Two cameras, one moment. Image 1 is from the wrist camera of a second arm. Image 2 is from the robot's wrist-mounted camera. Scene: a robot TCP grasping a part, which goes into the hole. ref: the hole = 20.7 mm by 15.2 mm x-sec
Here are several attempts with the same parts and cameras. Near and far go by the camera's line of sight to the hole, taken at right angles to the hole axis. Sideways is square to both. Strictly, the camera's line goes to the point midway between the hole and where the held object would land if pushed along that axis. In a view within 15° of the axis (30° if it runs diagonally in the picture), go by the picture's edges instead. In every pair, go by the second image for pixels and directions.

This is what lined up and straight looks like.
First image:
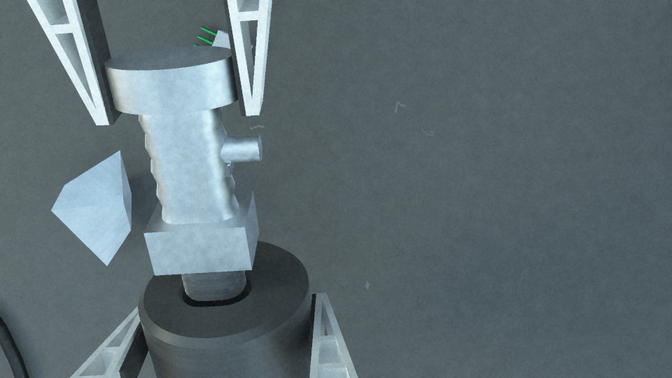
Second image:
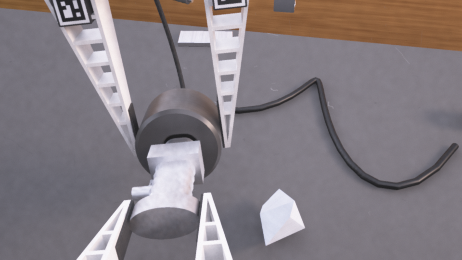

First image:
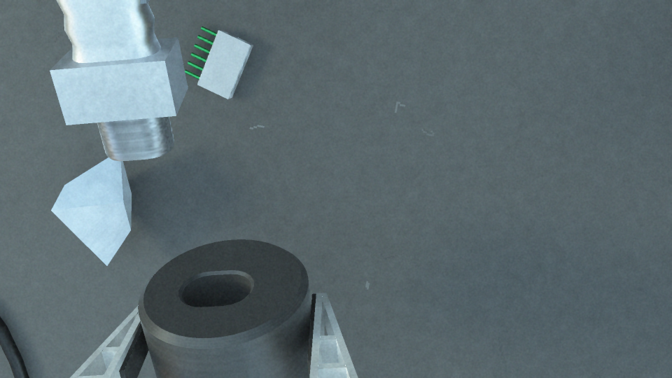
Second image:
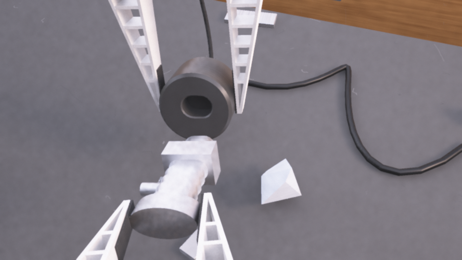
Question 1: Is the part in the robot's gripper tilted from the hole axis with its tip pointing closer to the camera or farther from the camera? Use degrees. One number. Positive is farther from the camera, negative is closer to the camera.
0
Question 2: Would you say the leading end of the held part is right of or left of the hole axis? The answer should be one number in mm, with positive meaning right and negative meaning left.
13.1
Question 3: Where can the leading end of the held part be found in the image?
(200, 144)
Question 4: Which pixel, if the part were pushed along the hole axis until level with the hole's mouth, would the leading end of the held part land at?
(216, 111)
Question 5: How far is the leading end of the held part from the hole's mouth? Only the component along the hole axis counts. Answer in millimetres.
45.2 mm

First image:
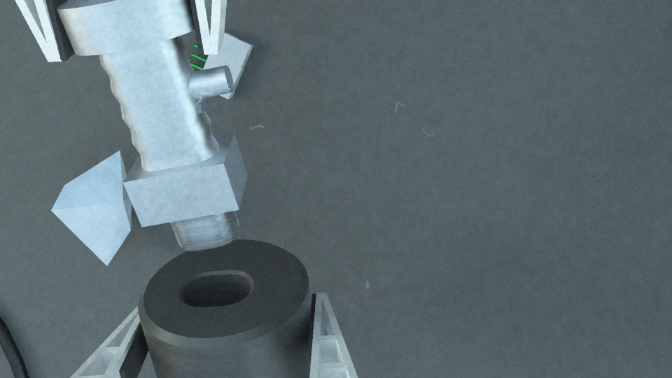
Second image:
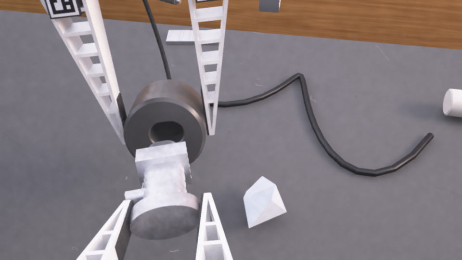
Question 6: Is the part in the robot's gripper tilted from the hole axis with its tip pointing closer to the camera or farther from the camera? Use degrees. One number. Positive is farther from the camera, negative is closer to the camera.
3
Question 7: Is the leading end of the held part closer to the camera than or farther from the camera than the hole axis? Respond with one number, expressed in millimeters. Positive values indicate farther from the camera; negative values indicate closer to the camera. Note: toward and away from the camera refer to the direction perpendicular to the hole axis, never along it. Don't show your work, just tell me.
2.5
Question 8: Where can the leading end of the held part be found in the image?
(163, 150)
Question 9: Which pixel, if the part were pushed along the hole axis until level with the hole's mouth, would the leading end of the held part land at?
(166, 137)
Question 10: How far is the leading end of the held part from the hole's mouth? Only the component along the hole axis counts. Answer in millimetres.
16.4 mm

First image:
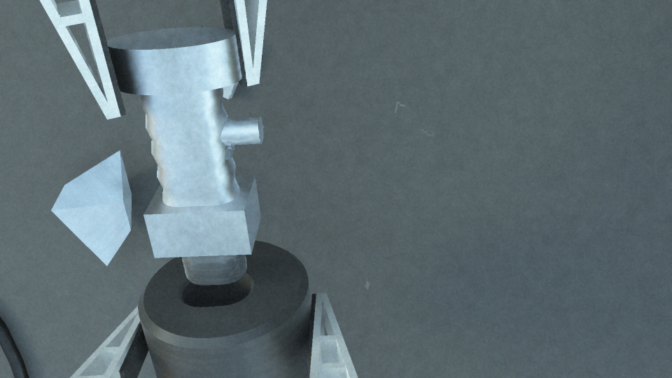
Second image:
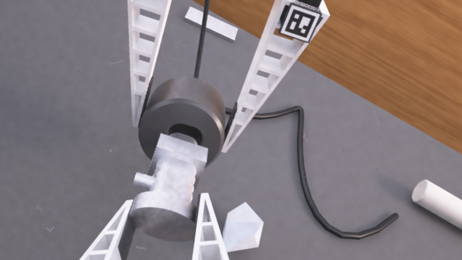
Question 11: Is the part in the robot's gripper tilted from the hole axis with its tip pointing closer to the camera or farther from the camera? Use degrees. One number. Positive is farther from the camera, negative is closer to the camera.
0
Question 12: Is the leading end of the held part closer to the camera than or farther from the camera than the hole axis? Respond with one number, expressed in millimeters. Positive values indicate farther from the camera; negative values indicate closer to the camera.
1.6
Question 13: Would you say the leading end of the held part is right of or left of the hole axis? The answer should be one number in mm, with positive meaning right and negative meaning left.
-0.8
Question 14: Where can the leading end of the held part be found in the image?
(182, 143)
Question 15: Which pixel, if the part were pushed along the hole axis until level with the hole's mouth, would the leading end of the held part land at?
(182, 139)
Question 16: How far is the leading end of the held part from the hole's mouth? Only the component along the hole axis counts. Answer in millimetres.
4.5 mm
